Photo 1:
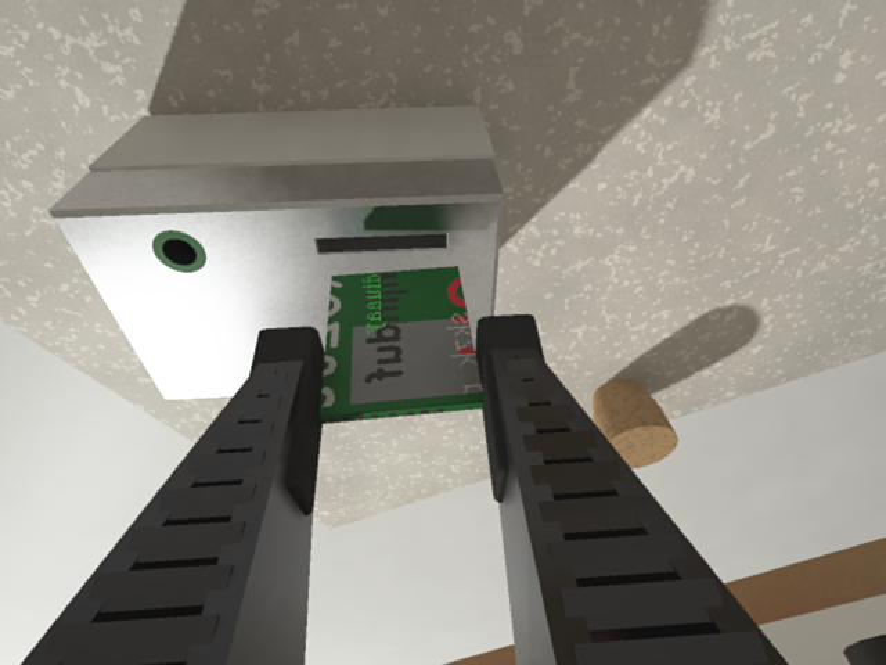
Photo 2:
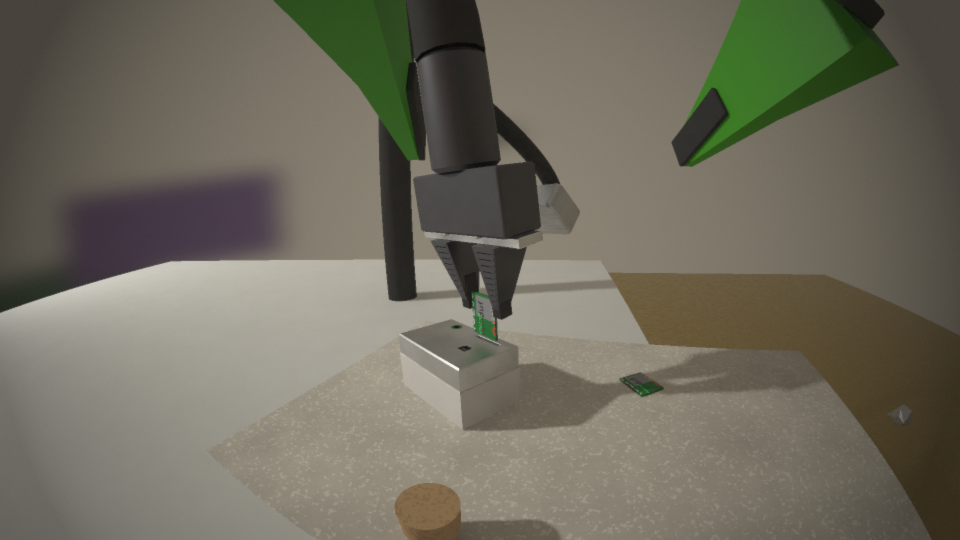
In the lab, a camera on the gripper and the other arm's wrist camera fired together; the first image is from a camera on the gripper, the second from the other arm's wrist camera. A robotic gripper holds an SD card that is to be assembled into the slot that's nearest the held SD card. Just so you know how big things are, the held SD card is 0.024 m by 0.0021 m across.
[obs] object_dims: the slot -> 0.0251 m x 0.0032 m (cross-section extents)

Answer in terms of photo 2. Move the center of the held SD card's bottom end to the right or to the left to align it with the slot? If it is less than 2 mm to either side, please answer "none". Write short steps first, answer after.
Leading end at [485, 335], slot at [487, 340]
Gap along the axis ≈ 5.3 mm
Pushed straight in, it lands at [485, 342]
Its miss has a component of 1.7 px to the left
Scale that way ≈ 1.36 px/mm
Offset = 1.7 / 1.36 = 1.2 mm
Final answer: none

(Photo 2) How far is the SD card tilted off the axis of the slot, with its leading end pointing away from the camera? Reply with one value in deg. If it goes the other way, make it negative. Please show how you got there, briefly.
If it were straight, the SD card would be seen about 68° from end-on
It's seen about 64° from end-on
Its tail end leans 68 - 64 = 4° nearer to the camera, so its leading end points further from the camera
Final answer: +4

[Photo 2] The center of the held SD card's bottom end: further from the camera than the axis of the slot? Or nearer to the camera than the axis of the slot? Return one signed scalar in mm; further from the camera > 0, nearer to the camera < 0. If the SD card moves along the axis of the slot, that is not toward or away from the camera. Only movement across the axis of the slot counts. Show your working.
Photo 2: leading end at [485, 335], slot at [487, 340]
Photo 1: leading end at [395, 274], slot at [382, 244]
Let g be the gap along the axis, d the offset away from photo 2's camera, and s the offset to the right in photo 2
s ≈ -1.2 mm
In photo 2 it looks 3.2 mm out along the axis: 0.92 g + 0.39 d = 3.2
In photo 1 it looks 2.9 mm across the axis (right is positive): -0.85 d + 0.52 s = 2.9
Solving: g = 5.2 mm, d = -4.1 mm
Final answer: -4.1
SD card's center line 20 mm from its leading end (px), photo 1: [400, 352]
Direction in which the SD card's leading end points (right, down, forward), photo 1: [-0.10, -0.72, 0.69]
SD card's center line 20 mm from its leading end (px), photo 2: [484, 310]
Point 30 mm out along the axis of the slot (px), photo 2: [486, 301]
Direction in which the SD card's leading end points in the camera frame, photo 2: [0.05, 0.96, 0.27]
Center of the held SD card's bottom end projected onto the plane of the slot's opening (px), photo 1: [396, 258]

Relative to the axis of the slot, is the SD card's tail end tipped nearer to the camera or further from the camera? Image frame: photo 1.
Further

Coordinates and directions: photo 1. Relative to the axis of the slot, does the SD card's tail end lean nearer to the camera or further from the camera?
Further
